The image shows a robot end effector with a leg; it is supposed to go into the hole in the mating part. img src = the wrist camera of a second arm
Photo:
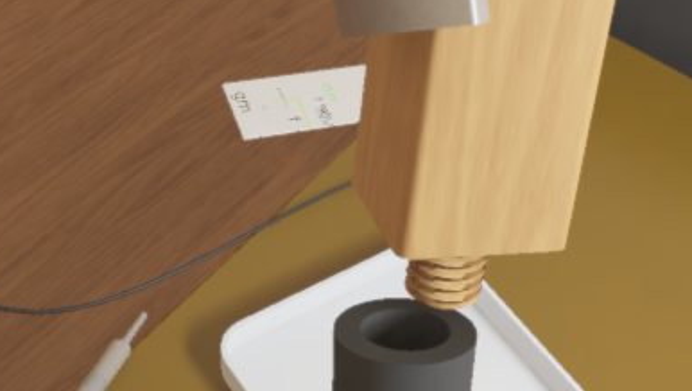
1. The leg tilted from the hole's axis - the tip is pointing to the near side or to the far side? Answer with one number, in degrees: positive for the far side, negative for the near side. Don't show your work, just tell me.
5
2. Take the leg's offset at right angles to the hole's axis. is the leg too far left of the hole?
no
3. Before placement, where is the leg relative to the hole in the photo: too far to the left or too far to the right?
It's too far to the right.
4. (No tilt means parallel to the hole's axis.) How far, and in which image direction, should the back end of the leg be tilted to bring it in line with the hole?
3° to the left
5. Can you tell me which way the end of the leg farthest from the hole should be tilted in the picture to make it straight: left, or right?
Left
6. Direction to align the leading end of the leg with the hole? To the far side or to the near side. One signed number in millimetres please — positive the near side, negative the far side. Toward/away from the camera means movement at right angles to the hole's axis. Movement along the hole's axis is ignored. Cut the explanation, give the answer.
12
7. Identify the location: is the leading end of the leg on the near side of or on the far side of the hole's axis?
Far side
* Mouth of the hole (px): [405, 329]
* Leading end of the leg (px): [441, 290]
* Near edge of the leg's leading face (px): [440, 308]
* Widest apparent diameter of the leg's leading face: 72 px
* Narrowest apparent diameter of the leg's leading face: 36 px
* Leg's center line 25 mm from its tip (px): [460, 172]
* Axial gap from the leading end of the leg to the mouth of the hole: 3 mm
